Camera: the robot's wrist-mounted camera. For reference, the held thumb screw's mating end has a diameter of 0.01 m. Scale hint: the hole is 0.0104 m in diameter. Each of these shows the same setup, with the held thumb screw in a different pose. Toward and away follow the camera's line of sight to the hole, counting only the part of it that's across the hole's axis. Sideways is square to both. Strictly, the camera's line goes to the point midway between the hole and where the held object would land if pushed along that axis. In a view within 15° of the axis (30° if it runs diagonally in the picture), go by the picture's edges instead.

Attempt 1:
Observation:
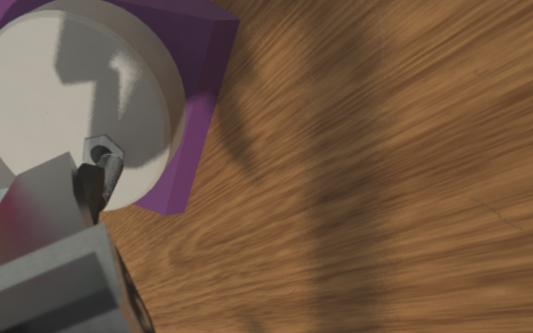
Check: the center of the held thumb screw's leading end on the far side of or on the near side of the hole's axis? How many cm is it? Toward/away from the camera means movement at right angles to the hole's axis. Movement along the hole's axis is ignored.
Near side, 0.75 cm

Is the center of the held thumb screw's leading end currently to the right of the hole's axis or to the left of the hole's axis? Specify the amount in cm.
Right, 0.47 cm

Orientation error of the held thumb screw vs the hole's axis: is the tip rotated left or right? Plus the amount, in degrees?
Left, 5°

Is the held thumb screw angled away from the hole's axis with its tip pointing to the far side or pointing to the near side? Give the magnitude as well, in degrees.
Far side, 9°

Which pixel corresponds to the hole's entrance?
(102, 156)

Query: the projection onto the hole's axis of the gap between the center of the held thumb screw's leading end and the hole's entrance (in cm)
0.96 cm

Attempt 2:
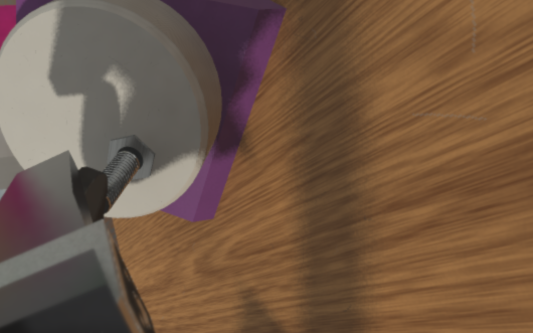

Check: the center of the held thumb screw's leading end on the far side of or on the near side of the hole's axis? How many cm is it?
0.00 cm

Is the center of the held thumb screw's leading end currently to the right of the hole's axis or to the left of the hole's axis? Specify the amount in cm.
0.00 cm

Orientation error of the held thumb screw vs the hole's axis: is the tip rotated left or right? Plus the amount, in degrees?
0°

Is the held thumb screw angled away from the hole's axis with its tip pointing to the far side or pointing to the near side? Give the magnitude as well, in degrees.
0°

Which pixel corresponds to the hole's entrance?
(129, 159)

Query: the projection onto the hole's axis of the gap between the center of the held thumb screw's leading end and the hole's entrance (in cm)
0.25 cm
